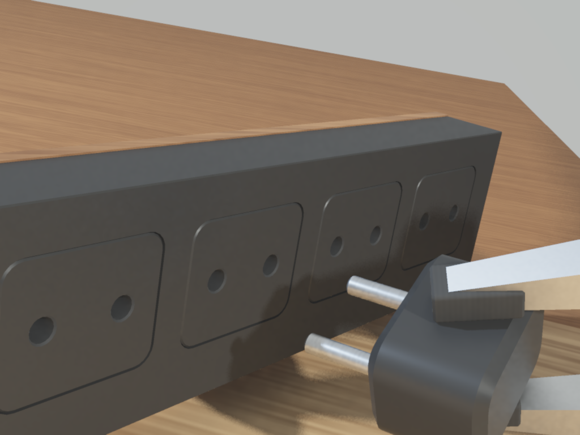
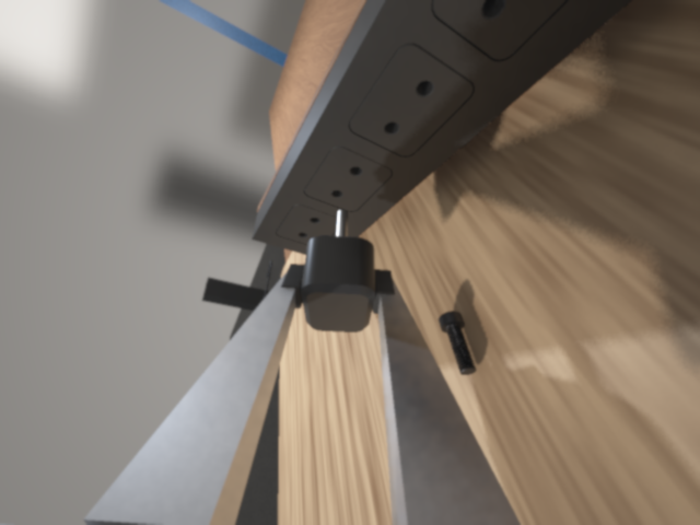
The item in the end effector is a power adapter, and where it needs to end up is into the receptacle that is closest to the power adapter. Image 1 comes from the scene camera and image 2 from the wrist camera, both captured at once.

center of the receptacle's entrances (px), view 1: (245,272)
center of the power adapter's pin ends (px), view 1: (329,312)
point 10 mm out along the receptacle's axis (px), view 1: (277,288)
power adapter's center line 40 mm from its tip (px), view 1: (507,371)
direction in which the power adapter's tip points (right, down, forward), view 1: [-0.85, -0.24, 0.46]
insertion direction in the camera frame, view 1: [-0.77, -0.31, 0.56]
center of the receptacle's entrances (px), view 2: (346,183)
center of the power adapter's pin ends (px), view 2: (342,227)
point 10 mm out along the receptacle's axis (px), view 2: (344,200)
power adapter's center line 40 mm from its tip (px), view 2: (337,309)
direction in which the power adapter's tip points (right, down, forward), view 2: [0.03, -0.82, 0.58]
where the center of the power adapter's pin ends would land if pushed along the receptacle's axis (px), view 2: (346,183)
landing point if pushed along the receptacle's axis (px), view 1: (245,272)

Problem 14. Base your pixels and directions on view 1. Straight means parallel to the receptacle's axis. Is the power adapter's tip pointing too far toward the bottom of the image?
Yes

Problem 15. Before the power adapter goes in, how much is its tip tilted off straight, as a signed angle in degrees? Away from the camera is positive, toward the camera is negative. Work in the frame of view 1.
-6°

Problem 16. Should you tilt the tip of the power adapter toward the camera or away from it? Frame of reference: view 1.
away

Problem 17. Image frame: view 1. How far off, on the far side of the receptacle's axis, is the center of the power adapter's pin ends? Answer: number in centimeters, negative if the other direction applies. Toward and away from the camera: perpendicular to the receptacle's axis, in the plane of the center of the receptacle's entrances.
0.00

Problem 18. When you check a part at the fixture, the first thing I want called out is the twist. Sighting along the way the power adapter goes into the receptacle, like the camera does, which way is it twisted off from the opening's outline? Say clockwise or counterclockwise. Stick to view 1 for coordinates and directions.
counterclockwise

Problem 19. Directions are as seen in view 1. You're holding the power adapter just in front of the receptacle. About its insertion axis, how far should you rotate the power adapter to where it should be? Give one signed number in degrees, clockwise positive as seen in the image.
+27°

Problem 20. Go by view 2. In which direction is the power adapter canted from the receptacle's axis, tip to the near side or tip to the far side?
far side
